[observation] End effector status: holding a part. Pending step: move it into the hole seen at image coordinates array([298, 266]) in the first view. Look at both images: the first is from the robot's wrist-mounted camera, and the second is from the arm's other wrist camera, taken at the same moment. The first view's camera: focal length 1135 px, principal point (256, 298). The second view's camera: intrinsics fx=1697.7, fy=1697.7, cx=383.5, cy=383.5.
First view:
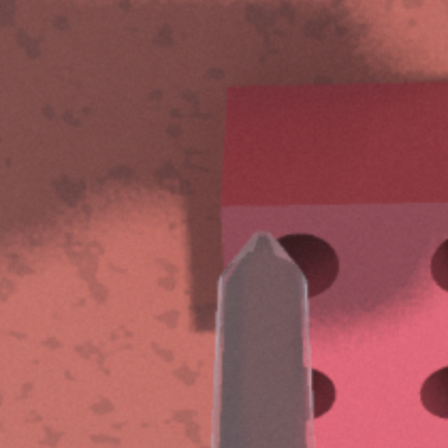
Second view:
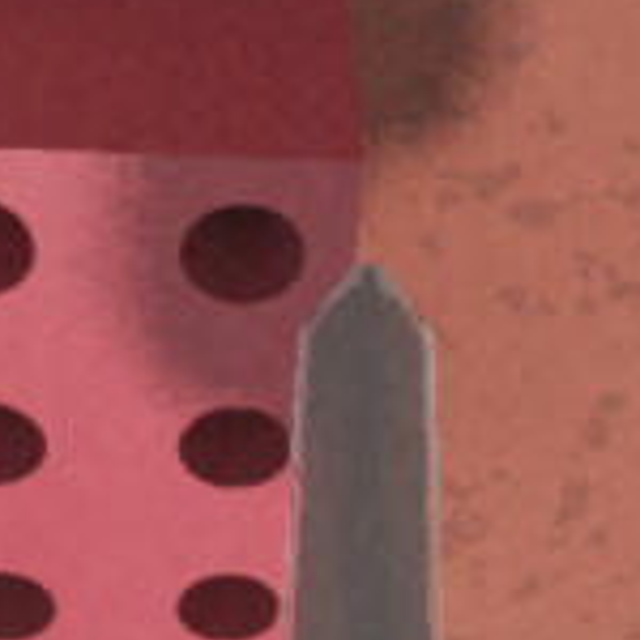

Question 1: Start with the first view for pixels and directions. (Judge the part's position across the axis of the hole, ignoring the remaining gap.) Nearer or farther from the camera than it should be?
nearer
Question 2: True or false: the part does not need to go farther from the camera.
False
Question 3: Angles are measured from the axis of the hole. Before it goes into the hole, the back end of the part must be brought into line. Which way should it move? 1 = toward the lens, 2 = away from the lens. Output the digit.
1
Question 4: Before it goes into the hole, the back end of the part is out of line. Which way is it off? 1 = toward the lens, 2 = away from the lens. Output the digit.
2
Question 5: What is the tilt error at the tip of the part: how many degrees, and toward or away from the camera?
4° toward the camera
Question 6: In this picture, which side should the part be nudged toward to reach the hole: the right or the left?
It should be nudged toward the right.
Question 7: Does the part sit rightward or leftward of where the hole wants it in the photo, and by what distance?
Leftward, 6 mm
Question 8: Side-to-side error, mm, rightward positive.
-6 mm
